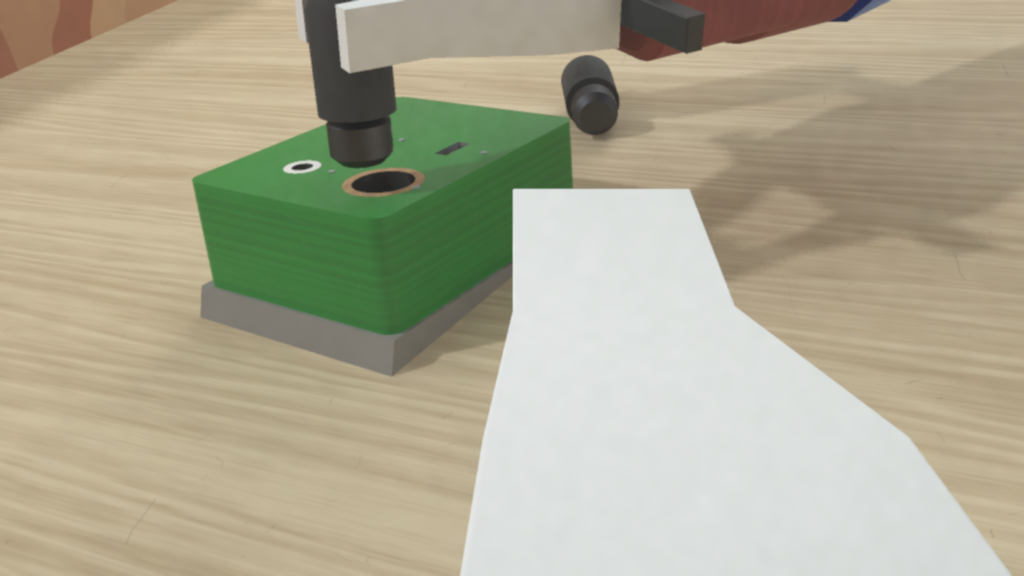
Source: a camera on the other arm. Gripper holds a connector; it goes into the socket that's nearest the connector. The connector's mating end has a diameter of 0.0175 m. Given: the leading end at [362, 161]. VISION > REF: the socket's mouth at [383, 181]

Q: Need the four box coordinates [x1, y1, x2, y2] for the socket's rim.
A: [351, 171, 415, 193]

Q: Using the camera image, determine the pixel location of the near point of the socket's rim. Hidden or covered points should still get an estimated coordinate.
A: [385, 192]

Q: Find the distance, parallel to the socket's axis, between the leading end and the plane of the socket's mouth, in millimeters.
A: 8 mm

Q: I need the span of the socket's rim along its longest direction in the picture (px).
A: 65

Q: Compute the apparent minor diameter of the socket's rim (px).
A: 21

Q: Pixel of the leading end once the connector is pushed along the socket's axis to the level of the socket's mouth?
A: [366, 188]

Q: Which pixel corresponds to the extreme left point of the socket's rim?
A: [351, 185]

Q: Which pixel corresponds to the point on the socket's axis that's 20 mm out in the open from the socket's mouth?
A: [374, 113]

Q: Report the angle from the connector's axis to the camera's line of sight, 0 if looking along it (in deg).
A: 73

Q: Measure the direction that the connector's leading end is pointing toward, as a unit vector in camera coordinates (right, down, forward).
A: [0.05, 0.91, 0.42]

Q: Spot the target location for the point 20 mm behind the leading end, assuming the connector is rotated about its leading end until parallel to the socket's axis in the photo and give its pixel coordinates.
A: [353, 89]

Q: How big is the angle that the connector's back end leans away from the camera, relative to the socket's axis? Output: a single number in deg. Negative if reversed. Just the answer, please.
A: 0

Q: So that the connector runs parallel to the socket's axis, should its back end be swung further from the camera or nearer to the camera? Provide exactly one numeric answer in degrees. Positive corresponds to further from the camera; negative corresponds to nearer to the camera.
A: 0

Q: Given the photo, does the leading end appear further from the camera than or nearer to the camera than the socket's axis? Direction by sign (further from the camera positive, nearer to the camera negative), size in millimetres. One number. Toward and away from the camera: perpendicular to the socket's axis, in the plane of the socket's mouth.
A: -4

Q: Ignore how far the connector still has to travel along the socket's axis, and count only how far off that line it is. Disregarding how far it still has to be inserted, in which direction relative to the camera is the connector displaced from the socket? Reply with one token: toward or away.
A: toward

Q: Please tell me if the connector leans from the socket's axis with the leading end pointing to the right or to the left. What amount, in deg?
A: 1° left
